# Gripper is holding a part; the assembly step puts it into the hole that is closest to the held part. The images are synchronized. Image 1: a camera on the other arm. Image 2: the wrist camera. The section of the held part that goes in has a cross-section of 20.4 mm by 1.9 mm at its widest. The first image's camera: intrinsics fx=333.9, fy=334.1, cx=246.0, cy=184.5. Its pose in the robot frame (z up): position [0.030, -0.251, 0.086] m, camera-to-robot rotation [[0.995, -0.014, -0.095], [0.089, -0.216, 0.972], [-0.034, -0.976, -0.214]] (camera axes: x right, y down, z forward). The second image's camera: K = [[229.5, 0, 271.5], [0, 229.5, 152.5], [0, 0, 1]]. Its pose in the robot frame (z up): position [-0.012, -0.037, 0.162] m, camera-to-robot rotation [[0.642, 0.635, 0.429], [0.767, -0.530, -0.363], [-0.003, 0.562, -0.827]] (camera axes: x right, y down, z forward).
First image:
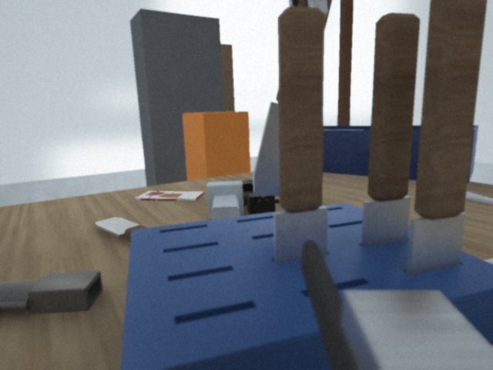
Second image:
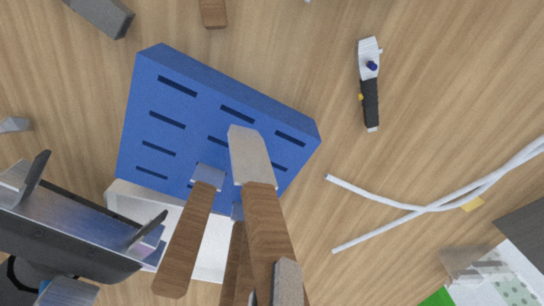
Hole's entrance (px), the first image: (258, 218)
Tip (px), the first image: (268, 194)
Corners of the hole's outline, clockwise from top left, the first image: (236, 220), (277, 215), (280, 217), (238, 222)
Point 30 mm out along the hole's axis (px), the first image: (256, 159)
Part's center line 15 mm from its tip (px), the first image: (275, 165)
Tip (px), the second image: (243, 127)
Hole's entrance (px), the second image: (237, 114)
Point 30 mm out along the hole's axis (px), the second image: (230, 139)
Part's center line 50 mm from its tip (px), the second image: (259, 197)
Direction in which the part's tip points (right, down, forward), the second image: [-0.22, -0.66, 0.72]
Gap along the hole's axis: 11.9 mm
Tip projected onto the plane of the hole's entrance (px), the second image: (245, 118)
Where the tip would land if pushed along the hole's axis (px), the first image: (268, 217)
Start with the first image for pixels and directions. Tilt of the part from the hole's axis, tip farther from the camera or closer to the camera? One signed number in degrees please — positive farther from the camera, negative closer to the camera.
-4
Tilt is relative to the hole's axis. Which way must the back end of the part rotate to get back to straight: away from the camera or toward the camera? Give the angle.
Toward the camera, 4°
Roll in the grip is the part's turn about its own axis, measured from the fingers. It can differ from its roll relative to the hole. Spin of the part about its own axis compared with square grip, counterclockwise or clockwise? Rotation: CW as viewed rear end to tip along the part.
Counterclockwise
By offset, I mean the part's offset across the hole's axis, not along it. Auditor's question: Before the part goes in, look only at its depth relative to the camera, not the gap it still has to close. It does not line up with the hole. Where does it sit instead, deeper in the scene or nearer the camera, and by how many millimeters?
Deeper in the scene, 1.7 mm
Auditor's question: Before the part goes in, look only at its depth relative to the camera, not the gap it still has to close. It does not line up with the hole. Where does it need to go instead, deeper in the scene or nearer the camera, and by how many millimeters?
Nearer the camera, 1.7 mm
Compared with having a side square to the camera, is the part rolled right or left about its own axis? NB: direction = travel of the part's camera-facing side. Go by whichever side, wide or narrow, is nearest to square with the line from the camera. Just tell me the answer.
Right
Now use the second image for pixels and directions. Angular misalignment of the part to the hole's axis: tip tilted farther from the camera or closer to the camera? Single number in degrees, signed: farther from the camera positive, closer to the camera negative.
-4
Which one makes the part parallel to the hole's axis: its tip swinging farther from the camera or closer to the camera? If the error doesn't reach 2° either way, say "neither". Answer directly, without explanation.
Farther
